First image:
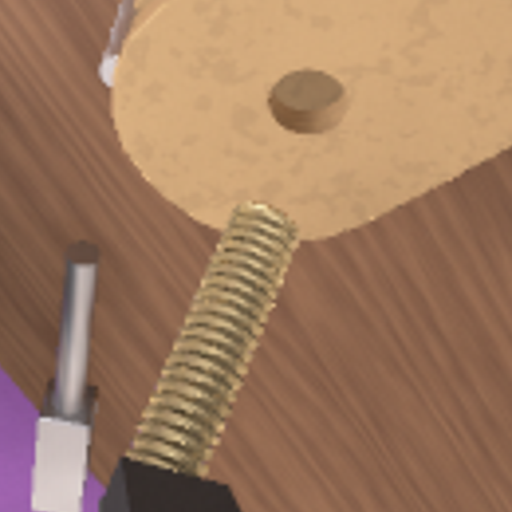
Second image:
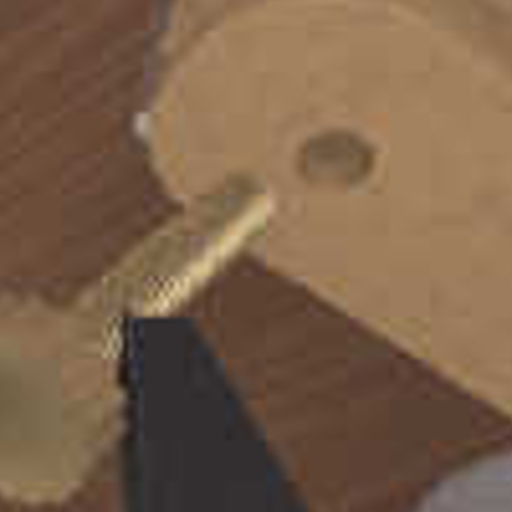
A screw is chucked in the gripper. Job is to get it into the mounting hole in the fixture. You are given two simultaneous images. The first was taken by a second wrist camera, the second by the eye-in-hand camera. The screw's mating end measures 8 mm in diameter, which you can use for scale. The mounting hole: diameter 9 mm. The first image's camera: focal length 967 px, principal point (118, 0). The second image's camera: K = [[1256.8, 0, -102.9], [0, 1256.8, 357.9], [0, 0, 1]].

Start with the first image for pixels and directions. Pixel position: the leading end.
(267, 220)

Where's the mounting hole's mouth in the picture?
(308, 102)

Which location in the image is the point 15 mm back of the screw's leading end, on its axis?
(216, 343)

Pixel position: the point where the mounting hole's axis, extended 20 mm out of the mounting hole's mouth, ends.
(310, 219)

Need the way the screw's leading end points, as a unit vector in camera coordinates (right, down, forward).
[0.43, -0.70, 0.56]

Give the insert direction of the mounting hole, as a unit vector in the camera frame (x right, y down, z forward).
[0.16, -0.47, 0.87]

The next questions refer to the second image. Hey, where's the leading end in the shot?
(247, 200)

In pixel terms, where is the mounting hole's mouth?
(334, 160)

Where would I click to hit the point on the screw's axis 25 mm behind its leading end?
(139, 295)

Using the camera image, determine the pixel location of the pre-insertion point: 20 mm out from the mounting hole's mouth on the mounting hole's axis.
(331, 277)

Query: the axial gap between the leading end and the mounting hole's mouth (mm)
10.3

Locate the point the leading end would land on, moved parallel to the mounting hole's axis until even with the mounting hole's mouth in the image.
(253, 143)

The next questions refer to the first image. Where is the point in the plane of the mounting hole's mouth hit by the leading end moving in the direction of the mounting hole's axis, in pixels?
(269, 163)

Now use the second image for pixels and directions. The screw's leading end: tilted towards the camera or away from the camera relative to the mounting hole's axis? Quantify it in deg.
15.6 degrees away

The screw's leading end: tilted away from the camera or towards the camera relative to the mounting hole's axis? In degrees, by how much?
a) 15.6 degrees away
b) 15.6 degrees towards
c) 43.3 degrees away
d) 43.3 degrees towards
a

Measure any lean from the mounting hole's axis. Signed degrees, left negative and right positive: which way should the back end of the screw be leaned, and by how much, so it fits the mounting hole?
+22.7°

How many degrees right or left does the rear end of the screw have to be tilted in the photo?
22.7° right.

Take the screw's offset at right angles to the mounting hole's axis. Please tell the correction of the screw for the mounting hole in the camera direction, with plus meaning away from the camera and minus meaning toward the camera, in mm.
+2.5 mm

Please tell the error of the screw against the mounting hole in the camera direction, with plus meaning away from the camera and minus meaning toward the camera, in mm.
-2.5 mm
